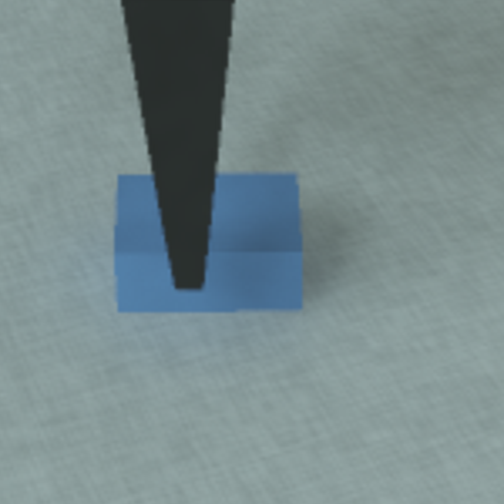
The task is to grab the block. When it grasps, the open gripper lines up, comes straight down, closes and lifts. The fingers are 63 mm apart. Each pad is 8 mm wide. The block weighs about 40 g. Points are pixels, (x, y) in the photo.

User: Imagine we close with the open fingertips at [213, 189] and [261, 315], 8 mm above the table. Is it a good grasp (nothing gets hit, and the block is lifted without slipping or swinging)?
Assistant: Yes
